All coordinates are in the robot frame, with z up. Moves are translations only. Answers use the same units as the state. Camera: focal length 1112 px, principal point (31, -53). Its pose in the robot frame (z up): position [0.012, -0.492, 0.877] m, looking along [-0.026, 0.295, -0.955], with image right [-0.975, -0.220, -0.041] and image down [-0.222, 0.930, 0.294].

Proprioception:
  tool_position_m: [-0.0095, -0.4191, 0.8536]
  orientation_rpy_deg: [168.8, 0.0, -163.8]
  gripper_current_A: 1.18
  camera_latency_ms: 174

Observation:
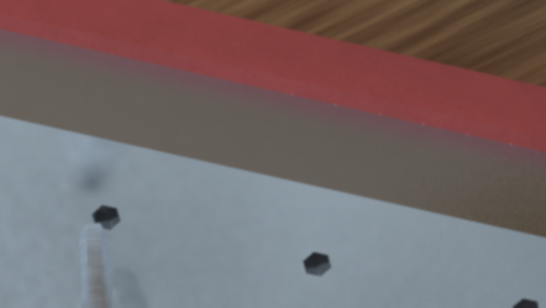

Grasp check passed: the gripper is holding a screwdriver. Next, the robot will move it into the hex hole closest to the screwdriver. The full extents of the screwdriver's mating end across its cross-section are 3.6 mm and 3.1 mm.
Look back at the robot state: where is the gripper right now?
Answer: [-0.0095, -0.4191, 0.8536]
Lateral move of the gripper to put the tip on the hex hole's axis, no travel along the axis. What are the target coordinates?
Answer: [-0.0117, -0.4178, 0.8536]
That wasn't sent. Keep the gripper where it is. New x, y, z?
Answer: [-0.0095, -0.4191, 0.8536]
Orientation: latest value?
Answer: [168.8, 0.0, -163.8]
